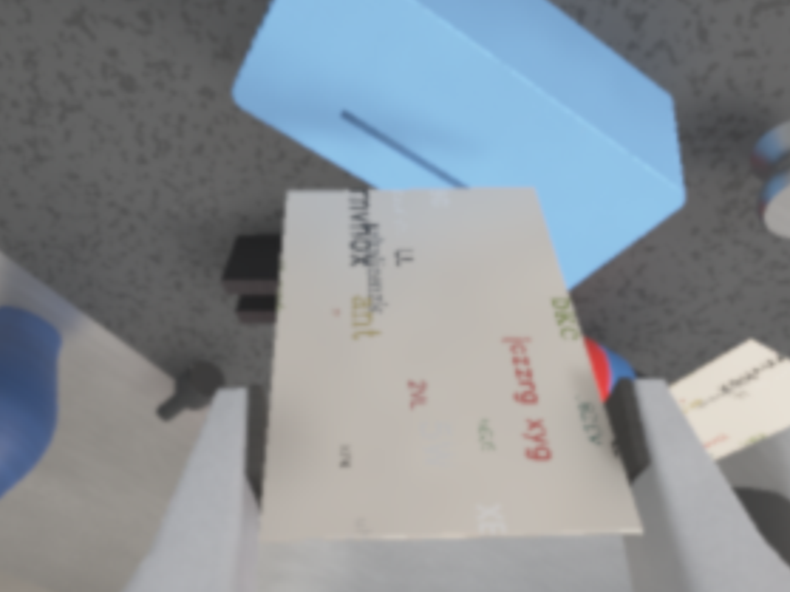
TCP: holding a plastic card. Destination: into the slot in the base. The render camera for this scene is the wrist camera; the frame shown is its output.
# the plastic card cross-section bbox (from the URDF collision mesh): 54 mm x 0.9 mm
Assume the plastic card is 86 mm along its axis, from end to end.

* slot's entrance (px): [442, 175]
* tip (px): [410, 190]
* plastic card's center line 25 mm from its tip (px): [419, 262]
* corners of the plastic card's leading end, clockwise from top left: [293, 191], [527, 185], [527, 189], [294, 194]
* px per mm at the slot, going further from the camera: 3.5
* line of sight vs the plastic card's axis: 33 deg
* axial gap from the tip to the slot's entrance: 13.5 mm
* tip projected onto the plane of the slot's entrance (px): [417, 151]
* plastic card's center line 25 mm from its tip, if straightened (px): [395, 272]

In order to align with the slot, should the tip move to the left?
no

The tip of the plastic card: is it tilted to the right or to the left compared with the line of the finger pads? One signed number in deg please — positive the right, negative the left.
0

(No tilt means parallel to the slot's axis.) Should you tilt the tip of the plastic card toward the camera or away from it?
toward

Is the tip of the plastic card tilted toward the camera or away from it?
away

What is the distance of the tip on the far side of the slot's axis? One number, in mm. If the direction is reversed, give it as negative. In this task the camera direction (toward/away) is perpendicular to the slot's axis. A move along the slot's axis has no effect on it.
-5.6

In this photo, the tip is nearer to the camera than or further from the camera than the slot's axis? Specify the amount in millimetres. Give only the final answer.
5.6 mm nearer

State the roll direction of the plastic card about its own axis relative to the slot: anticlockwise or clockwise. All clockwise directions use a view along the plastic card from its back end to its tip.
anticlockwise

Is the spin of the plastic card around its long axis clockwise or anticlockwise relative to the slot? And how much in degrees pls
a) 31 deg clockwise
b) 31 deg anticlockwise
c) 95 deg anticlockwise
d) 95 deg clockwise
b

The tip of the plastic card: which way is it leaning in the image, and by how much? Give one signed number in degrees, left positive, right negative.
10°

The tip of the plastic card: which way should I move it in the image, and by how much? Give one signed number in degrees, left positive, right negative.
-10°
